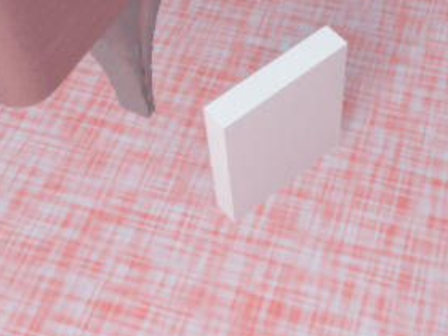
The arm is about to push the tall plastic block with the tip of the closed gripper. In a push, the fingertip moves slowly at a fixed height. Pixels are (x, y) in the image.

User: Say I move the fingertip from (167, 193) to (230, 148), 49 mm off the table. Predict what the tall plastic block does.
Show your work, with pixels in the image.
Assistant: In the image, it goes mostly right.
The center of mass is at (278, 127). Projected to the push's height, it's at (278, 113).
The push's line passes through the center of mass.
Pushing right, through the center of mass, slides it with almost no turn.
Answer: It slides along with almost no turn.
